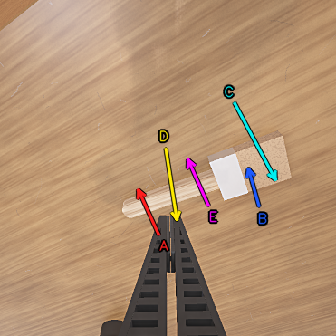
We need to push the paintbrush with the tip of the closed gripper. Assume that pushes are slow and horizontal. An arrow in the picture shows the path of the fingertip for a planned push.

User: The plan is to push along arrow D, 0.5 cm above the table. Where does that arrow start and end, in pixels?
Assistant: From (165, 148) to (176, 219)

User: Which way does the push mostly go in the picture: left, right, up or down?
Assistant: down

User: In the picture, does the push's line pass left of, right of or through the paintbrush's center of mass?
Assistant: Left of it

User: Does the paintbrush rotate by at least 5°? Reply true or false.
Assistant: true
